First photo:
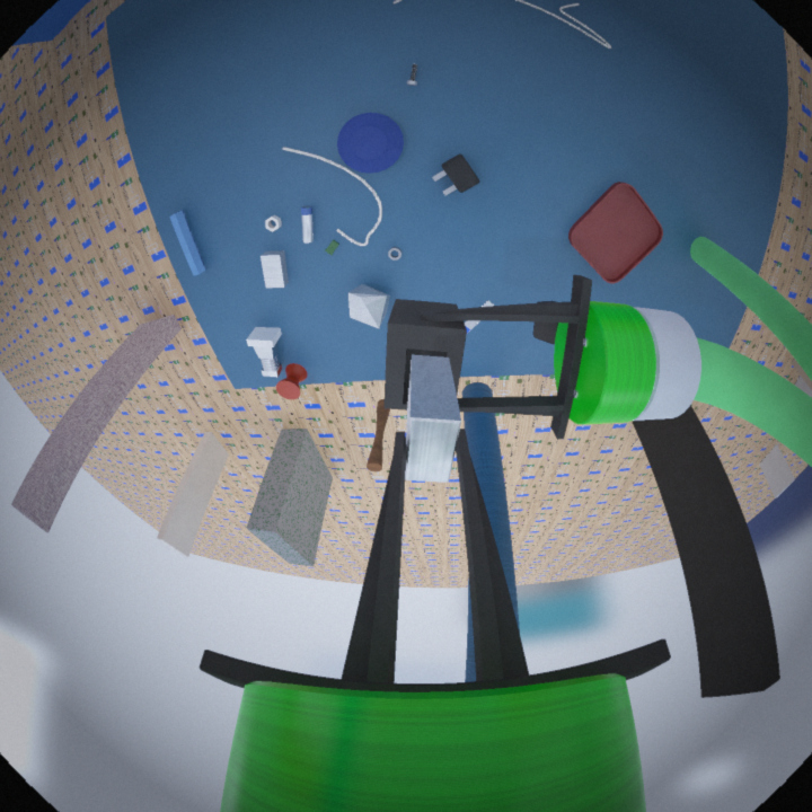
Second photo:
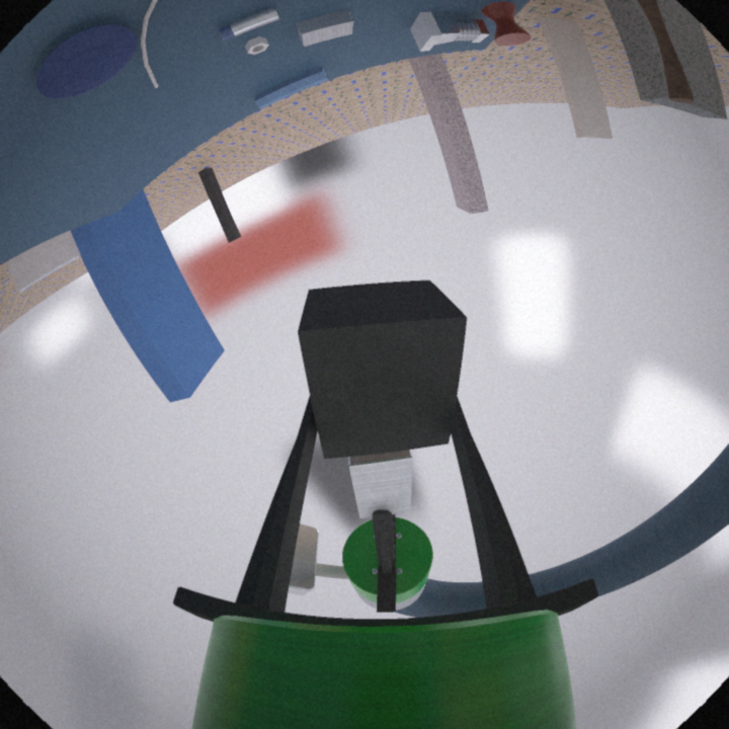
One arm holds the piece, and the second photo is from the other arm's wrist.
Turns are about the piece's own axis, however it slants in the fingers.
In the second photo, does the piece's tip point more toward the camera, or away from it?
toward

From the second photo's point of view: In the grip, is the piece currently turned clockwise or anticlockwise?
anticlockwise

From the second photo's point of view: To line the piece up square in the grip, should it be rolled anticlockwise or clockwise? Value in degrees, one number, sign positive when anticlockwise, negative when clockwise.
-8

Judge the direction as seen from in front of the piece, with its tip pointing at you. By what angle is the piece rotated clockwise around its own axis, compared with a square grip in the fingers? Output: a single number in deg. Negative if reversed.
-8
